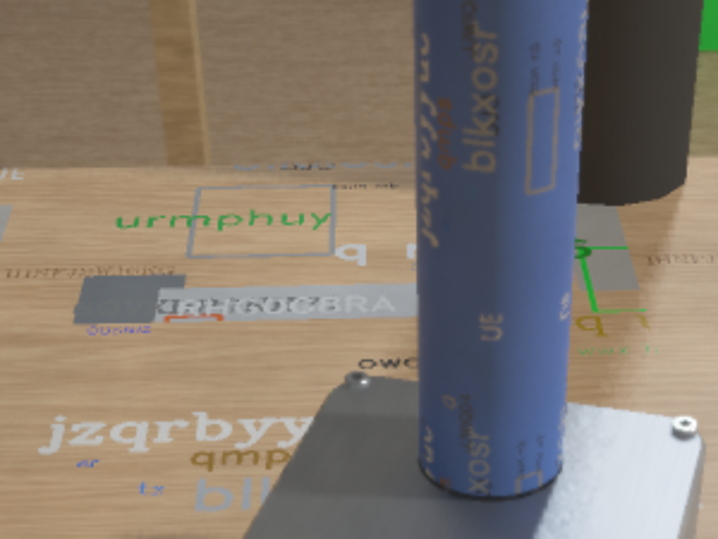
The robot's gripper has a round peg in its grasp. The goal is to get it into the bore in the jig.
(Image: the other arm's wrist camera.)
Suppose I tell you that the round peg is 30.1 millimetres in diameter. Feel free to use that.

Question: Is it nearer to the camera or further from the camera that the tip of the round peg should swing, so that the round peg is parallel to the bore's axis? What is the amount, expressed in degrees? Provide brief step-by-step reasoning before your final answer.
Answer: Tip at [491, 454]
50 mm back along its center line: [495, 234]
If it were straight, that would be at [495, 234]
The difference has a component of 0.2 px nearer to the camera
At about 2.43 px/mm, that's 0.2 / 2.43 = 0.1 mm
Its back end leans asin(0.1 / 50) = 0° that way
=> 0°
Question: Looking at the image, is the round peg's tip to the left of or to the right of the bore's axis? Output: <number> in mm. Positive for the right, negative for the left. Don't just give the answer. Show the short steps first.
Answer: Tip at [491, 454], bore at [490, 459]
Gap along the axis ≈ 1.3 mm
Pushed straight in, it lands at [490, 459]
Its miss has a component of 0.2 px to the right
Scale that way ≈ 4.77 px/mm
Offset = 0.2 / 4.77 = 0.0 mm
=> 0.0
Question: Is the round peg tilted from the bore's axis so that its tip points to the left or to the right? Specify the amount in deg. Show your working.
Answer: Tip at [491, 454]
50 mm back along its center line: [495, 234]
If it were straight, that would be at [495, 234]
The difference has a component of 0.0 px to the right
At about 5.28 px/mm, that's 0.0 / 5.28 = 0.0 mm
Its back end leans asin(0.0 / 50) = 0° that way
=> 0°
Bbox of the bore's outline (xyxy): [418, 419, 563, 501]
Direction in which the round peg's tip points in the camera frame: [-0.01, 0.76, 0.64]
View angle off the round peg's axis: 56°
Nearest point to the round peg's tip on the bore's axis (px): [490, 454]
